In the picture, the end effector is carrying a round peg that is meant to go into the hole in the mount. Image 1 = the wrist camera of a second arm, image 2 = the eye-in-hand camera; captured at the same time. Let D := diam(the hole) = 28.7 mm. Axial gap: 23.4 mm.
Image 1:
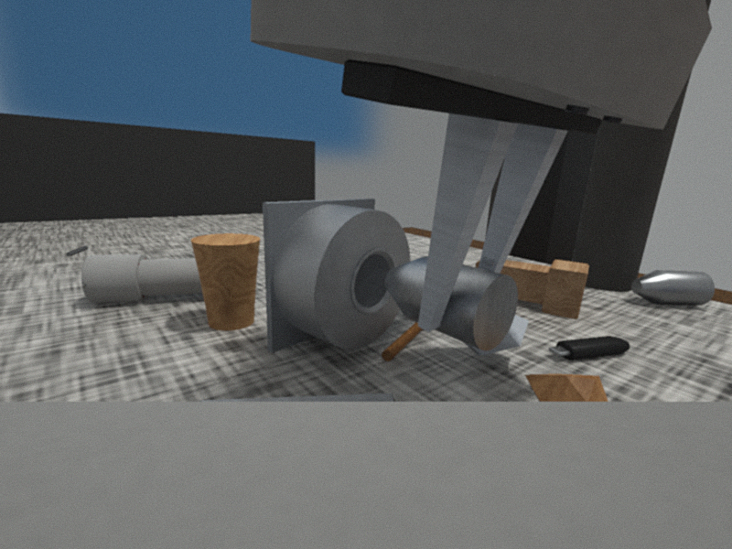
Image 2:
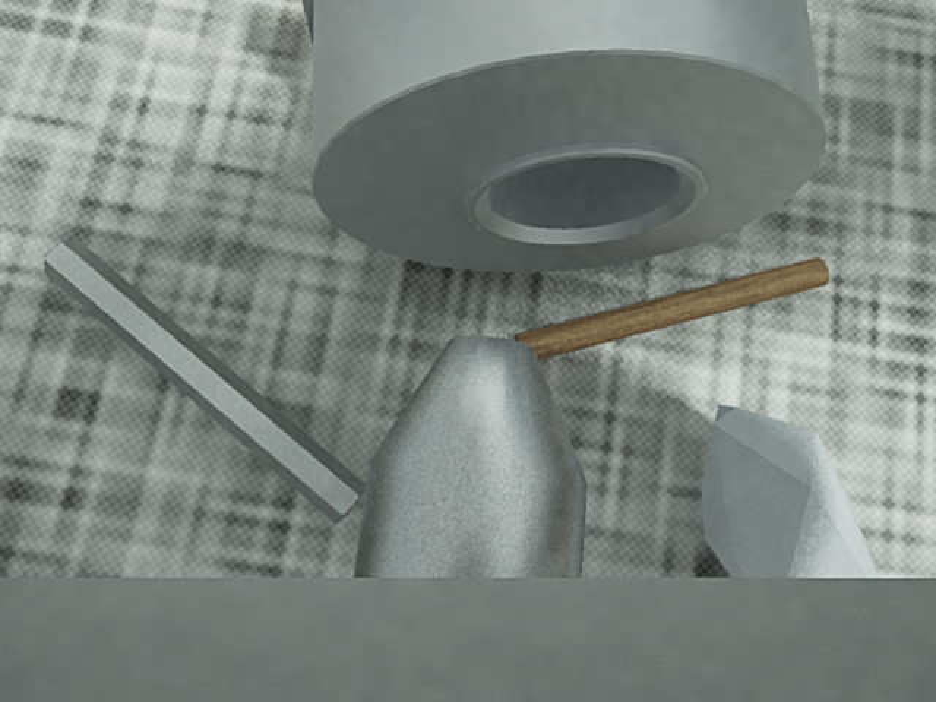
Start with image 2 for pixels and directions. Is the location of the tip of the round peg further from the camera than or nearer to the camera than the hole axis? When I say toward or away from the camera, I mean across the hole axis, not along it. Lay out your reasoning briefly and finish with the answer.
Image 2: tip at (491, 346), hole at (583, 206)
Image 1: tip at (394, 279), hole at (375, 282)
Let g be the gap along the axis, d the offset away from image 2's camera, and s the offset to the right in image 2
s ≈ -13.8 mm
In image 2 it looks 16.7 mm out along the axis: 0.93 g + 0.38 d + 0.02 s = 16.7
In image 1 it looks -3.3 mm across the axis (down is positive): 0.86 d - 0.51 s = -3.3
Solving: g = 23.2 mm, d = -12.0 mm
Answer: nearer

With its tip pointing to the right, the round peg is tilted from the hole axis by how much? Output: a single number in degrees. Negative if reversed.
8

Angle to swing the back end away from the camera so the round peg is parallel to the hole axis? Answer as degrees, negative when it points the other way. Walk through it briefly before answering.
If it were straight, the round peg would be seen about 78° from end-on
It's seen about 77° from end-on
Its back end leans 78 - 77 = 1° nearer to the camera, so its tip points further from the camera
Answer: 1

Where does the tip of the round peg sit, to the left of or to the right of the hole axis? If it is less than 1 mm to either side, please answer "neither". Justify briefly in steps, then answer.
Tip at (491, 346), hole at (583, 206)
Gap along the axis ≈ 23.4 mm
Pushed straight in, it lands at (484, 179)
Its miss has a component of 96.8 px to the left
Scale that way ≈ 6.99 px/mm
Offset = 96.8 / 6.99 = 13.8 mm
Answer: left
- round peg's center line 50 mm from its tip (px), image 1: (495, 312)
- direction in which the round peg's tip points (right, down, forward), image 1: [-0.65, -0.24, 0.72]
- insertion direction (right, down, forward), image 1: [-0.75, -0.22, 0.63]
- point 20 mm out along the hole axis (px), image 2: (592, 336)
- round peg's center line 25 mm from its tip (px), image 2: (470, 544)
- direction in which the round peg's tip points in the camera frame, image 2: [0.11, -0.97, 0.22]
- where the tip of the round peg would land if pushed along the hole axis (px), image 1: (355, 268)
